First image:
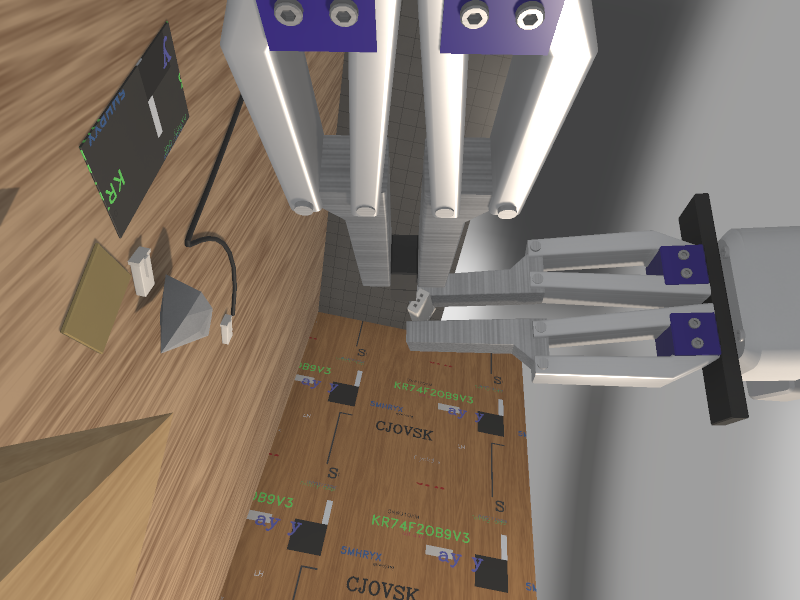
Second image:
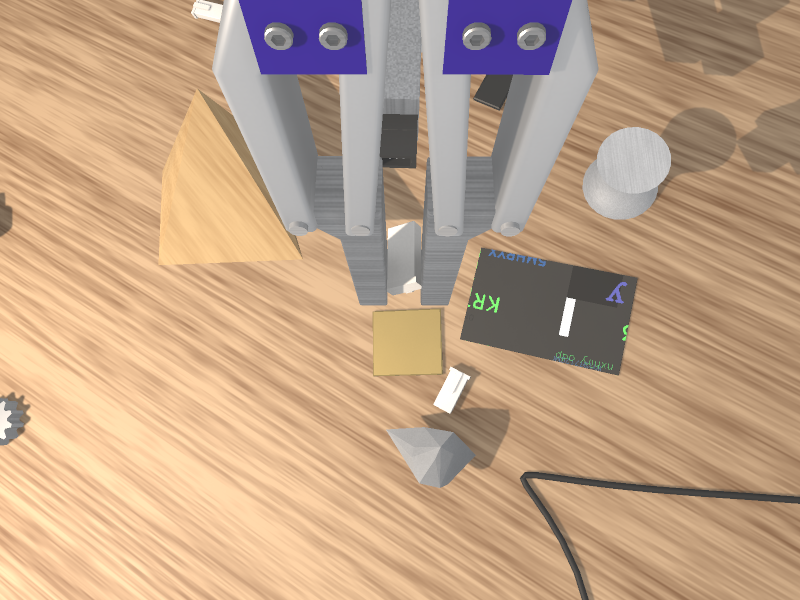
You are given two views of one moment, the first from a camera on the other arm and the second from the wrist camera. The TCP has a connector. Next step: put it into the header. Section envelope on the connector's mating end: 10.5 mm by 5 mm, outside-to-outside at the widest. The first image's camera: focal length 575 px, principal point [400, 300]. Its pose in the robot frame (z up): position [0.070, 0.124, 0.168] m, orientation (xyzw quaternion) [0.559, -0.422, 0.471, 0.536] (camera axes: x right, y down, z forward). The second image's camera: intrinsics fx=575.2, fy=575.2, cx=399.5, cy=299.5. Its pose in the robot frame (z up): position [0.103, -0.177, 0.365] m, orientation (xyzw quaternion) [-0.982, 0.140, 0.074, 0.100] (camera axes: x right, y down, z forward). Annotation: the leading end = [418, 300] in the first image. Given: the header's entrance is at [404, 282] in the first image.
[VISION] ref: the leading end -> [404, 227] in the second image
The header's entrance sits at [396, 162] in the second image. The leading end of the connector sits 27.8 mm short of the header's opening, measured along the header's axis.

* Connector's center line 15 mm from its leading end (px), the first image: [422, 311]
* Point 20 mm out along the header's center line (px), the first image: [403, 301]
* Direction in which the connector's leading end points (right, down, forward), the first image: [-0.13, -0.33, -0.93]
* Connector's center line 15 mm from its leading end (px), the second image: [404, 267]
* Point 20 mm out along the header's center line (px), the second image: [394, 213]
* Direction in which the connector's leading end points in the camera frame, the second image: [0.01, -0.92, 0.39]
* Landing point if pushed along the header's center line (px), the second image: [406, 153]
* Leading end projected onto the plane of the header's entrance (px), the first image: [420, 273]

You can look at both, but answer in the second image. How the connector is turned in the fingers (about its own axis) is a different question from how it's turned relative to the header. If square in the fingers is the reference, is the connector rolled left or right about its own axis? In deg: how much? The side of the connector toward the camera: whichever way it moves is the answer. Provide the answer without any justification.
31 degrees left

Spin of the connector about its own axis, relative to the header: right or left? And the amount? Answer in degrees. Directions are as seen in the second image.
31 degrees left

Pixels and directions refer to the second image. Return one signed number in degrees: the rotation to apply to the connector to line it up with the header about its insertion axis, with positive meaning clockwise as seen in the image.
31

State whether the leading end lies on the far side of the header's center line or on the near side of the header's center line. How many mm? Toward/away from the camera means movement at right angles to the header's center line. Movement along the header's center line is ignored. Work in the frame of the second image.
6.2 mm to the near side

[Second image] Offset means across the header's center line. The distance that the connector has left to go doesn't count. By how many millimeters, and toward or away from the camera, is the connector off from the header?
6.2 mm toward the camera.

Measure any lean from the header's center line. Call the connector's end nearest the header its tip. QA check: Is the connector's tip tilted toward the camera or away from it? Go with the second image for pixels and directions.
The tip is tilted 8° away from the camera.

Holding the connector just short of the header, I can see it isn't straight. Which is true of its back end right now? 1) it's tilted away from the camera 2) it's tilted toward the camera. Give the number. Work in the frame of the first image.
1

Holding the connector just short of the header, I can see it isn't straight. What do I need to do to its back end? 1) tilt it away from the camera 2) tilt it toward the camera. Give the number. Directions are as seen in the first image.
2
